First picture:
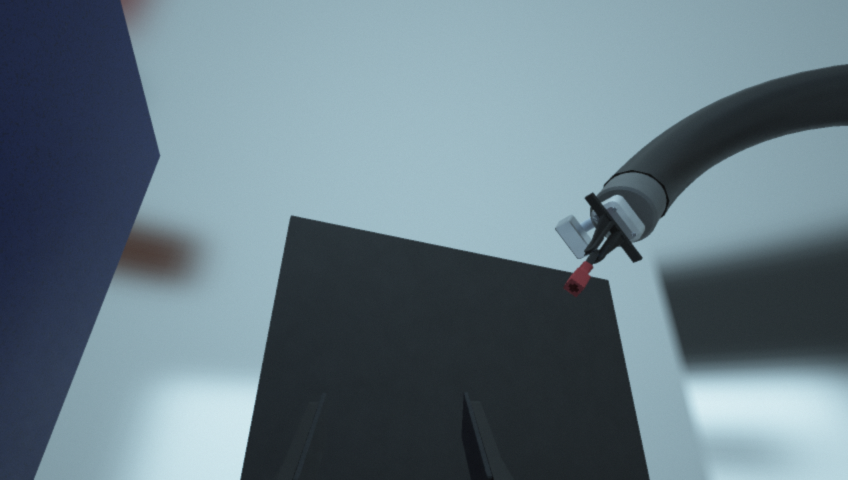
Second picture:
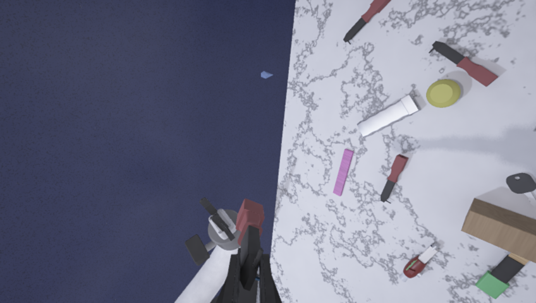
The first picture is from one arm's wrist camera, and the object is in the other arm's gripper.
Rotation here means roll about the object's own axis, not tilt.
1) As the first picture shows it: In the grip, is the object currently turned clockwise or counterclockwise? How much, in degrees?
Counterclockwise, 22 degrees
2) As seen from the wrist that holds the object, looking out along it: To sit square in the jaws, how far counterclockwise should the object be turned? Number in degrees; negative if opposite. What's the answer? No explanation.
+22
